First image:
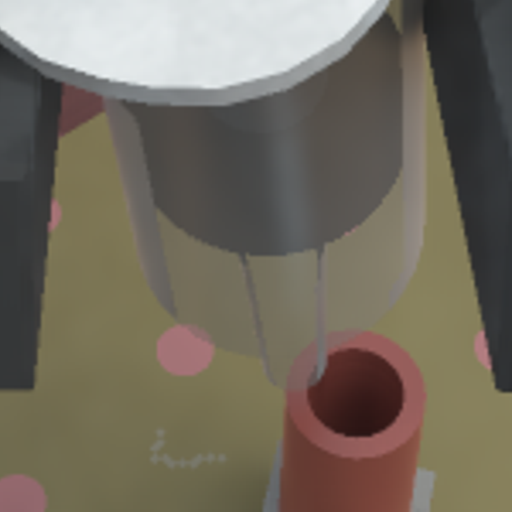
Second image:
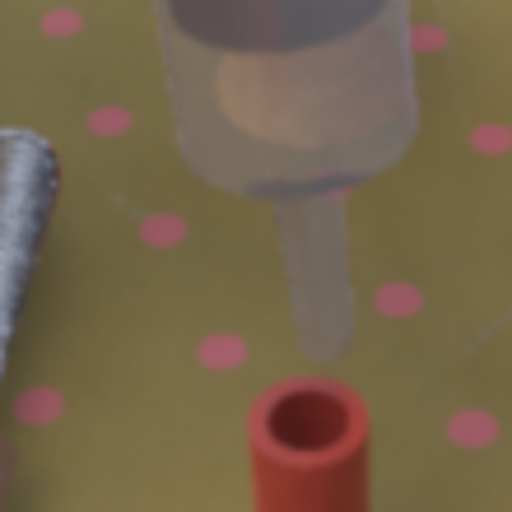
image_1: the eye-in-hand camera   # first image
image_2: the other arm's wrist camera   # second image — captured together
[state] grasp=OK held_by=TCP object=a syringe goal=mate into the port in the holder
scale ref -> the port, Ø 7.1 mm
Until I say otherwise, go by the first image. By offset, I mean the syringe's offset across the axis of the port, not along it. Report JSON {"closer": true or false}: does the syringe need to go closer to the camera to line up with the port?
{"closer": false}
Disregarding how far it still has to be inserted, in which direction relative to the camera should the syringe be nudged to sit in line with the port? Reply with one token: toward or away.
away
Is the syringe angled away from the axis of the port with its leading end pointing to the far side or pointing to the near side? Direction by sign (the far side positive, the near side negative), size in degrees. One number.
+7
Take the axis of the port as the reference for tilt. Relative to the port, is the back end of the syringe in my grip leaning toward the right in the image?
No
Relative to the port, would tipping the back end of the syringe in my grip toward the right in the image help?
Yes
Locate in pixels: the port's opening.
[355, 392]
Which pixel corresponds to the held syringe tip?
[293, 360]
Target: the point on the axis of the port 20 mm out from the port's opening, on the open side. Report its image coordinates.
[370, 238]
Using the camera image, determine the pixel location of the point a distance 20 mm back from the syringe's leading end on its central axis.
[280, 233]
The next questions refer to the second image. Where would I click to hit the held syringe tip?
[327, 344]
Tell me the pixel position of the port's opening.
[308, 420]
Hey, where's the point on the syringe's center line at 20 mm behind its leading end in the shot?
[301, 149]
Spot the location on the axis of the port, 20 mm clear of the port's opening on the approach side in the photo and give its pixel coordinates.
[299, 250]
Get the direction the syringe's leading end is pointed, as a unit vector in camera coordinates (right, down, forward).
[0.09, 0.76, 0.64]
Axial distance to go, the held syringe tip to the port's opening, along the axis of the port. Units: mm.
5 mm
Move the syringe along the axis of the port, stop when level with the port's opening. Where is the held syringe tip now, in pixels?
[329, 382]
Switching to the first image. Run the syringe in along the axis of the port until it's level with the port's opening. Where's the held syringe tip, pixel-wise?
[291, 394]
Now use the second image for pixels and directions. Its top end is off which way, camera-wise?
Away from the camera.
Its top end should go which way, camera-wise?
Toward the camera.
